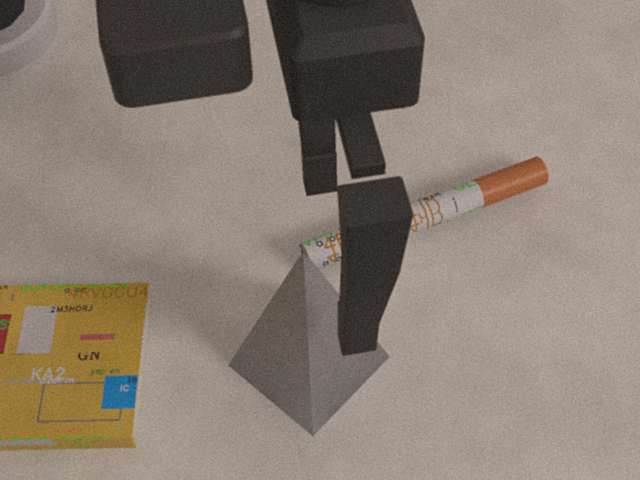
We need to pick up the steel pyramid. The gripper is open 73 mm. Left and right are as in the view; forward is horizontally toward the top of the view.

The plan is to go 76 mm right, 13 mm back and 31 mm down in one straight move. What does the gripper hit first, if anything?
Nothing
